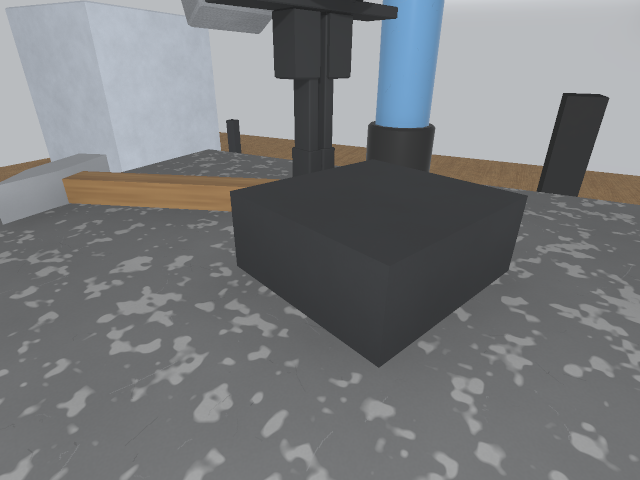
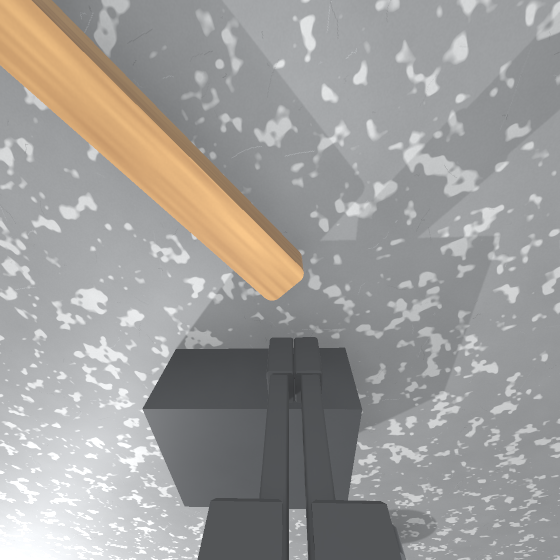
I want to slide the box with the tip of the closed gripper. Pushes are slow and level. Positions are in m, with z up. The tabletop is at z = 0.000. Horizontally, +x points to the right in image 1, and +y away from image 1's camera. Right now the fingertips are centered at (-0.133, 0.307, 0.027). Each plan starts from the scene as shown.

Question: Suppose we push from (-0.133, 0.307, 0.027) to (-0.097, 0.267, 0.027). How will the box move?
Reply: It slides, and turns clockwise by about 10° (seen from above).

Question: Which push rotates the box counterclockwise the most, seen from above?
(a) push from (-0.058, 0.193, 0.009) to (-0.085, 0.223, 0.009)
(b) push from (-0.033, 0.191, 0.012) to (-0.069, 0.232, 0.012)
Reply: (b)

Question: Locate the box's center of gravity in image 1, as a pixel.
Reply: (374, 232)

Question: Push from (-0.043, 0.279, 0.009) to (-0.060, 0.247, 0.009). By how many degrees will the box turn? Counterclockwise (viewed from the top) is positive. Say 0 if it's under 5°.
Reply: -14

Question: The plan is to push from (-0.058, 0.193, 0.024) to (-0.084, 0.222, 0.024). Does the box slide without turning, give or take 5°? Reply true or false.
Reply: true

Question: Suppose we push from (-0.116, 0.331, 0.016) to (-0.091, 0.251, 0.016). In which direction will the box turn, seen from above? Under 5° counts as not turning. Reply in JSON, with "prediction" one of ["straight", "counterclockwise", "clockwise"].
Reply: {"prediction": "clockwise"}
